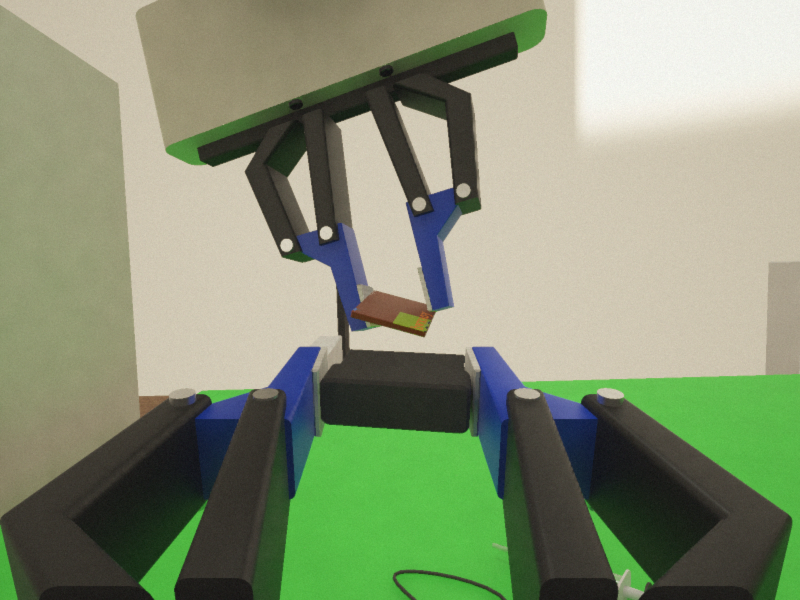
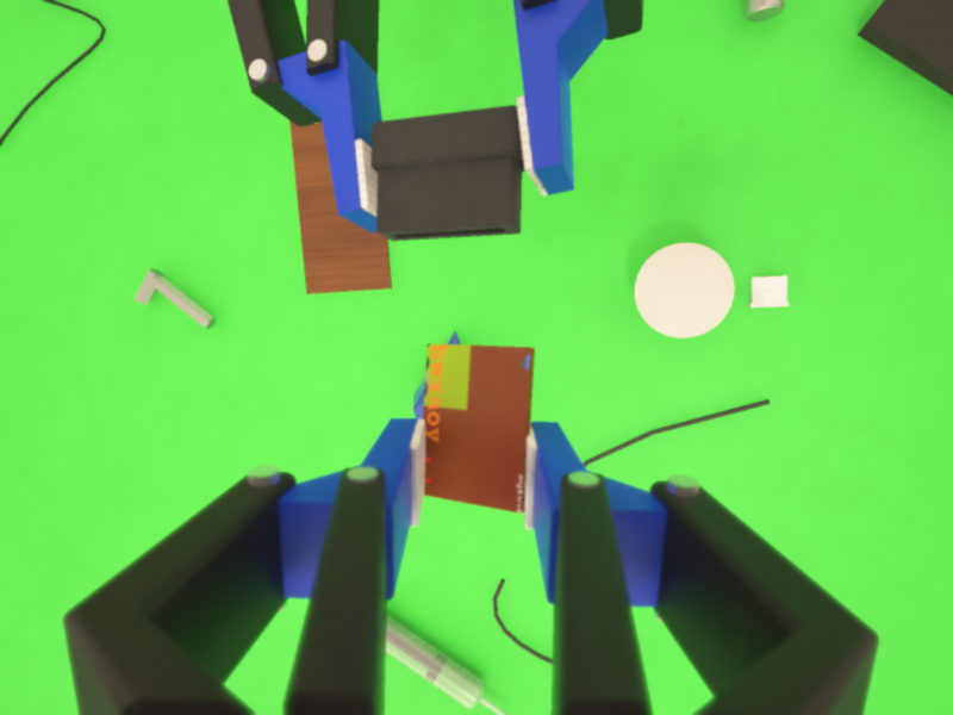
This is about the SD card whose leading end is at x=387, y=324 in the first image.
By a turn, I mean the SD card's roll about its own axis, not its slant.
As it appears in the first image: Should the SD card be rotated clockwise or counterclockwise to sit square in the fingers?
counterclockwise
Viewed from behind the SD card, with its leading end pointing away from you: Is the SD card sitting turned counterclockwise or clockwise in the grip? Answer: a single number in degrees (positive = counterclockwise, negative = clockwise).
+30
